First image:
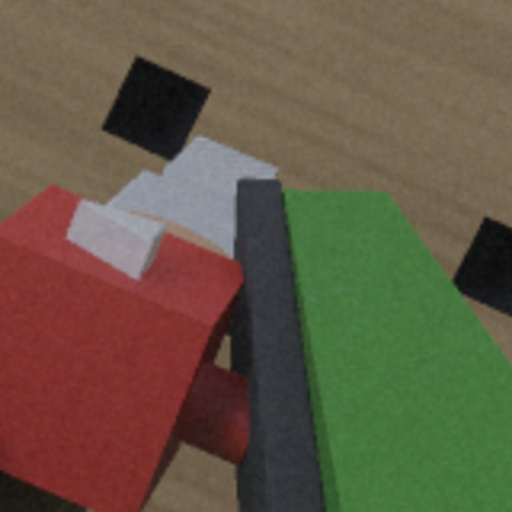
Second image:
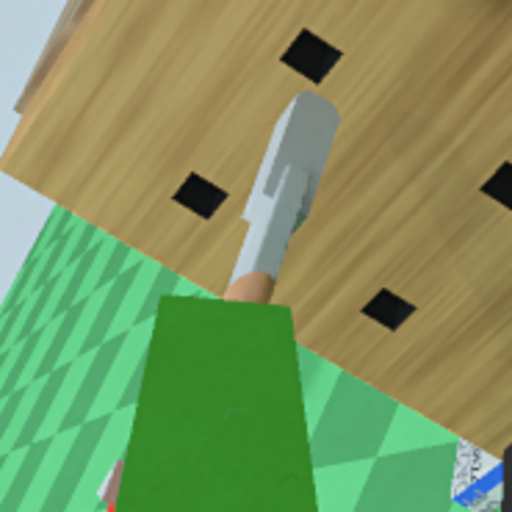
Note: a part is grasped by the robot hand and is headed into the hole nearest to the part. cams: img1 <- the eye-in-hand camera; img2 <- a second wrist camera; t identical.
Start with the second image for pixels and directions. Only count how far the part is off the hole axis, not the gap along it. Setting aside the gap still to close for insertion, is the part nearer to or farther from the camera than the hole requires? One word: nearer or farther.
nearer

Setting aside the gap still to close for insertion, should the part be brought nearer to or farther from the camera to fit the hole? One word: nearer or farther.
farther

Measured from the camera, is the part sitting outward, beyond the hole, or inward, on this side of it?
Inward

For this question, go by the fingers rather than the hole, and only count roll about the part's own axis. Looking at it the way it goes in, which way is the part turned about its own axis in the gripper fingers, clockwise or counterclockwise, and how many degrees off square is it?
20° clockwise

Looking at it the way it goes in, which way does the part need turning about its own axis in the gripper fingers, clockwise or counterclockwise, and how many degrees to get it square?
20° counterclockwise

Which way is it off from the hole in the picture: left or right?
Right

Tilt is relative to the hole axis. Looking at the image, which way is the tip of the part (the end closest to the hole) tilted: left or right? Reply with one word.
right

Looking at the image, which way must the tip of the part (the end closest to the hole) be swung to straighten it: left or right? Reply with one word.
left

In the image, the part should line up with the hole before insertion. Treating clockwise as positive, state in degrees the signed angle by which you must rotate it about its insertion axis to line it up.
+5°

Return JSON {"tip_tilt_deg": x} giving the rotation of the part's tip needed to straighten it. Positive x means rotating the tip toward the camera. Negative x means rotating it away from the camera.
{"tip_tilt_deg": -14}

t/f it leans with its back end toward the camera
false

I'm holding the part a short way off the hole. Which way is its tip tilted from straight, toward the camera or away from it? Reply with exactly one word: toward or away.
toward
